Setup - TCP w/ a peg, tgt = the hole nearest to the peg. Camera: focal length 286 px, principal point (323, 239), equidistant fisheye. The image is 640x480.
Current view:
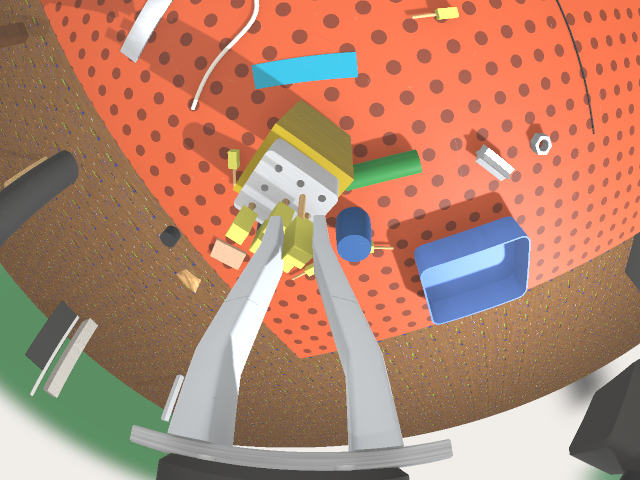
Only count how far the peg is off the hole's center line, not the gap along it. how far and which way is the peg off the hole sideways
4 mm right
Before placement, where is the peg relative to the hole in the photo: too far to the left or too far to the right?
It's too far to the right.
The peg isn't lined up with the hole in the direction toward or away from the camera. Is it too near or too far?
Too far
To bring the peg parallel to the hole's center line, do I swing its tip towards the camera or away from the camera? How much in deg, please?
away, 6°
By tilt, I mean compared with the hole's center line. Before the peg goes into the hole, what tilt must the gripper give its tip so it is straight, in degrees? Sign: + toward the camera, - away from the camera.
-6°
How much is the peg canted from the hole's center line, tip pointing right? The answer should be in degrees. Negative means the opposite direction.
-6
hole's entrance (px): (300, 183)
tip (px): (302, 196)
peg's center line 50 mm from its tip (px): (297, 257)
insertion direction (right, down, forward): [0.06, -0.58, 0.81]
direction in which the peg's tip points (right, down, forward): [-0.01, -0.68, 0.74]
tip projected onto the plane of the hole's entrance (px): (305, 186)
